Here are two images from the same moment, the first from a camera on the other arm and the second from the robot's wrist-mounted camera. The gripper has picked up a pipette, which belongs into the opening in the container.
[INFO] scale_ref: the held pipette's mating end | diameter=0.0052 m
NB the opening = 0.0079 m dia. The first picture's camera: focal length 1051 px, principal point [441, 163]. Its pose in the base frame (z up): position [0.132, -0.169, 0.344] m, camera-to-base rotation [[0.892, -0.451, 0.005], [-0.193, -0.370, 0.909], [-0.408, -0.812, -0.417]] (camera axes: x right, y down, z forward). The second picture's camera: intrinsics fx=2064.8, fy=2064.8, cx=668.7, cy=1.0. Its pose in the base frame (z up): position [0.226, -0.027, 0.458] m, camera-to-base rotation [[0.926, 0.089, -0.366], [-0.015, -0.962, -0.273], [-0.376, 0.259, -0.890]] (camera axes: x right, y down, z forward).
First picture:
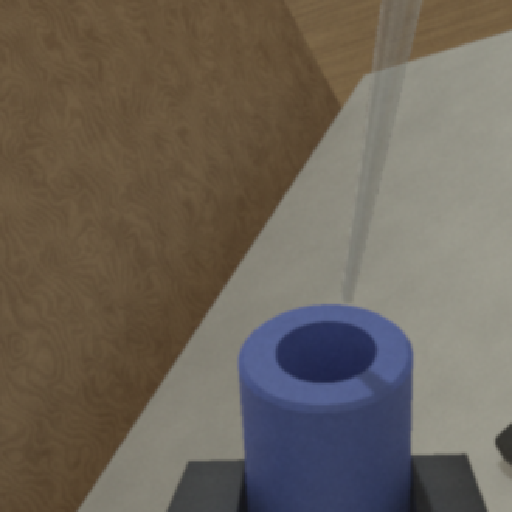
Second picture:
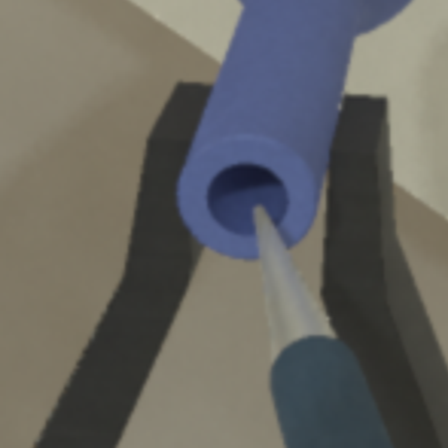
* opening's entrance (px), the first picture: [326, 351]
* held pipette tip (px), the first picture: [346, 300]
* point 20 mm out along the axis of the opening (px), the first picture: [321, 114]
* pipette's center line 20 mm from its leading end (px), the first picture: [394, 41]
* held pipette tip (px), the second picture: [259, 211]
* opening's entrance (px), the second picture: [247, 199]
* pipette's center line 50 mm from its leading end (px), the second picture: [309, 362]
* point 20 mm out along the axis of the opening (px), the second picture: [217, 301]
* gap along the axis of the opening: 4.0 mm
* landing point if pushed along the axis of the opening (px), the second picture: [264, 192]
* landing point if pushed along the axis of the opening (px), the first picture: [346, 343]
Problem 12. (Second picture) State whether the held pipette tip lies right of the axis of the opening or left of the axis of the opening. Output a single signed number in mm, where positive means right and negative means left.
1.3
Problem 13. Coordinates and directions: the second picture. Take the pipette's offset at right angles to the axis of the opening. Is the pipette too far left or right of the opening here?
right
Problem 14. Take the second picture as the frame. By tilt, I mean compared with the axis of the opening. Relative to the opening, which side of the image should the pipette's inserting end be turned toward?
Right
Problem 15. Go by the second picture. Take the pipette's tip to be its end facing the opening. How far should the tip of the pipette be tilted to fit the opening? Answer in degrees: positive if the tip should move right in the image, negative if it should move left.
+7°
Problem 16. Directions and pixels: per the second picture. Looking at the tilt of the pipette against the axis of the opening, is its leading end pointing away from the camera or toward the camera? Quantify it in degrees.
away, 17°
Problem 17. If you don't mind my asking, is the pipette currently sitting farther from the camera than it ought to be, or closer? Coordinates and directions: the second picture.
closer
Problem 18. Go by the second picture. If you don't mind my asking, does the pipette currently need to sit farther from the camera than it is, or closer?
farther
